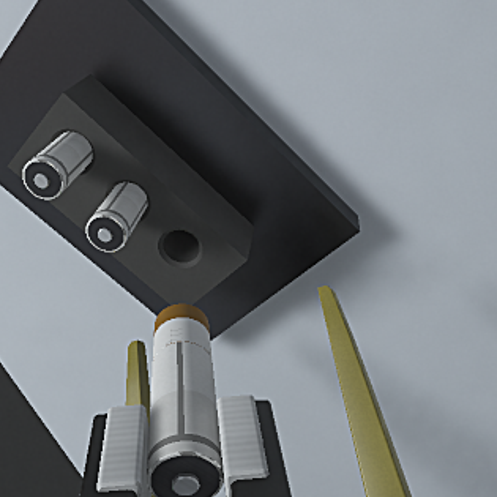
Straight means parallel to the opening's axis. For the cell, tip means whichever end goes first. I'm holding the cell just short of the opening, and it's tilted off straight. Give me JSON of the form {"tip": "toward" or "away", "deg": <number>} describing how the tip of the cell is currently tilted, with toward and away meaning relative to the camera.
{"tip": "away", "deg": 7.9}
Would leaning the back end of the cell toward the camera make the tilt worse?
Yes
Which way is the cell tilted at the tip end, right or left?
Left
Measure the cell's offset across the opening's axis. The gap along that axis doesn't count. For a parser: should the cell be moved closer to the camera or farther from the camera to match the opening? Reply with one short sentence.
It should be moved farther from the camera.
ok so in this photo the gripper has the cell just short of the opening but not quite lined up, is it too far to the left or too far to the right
too far to the right
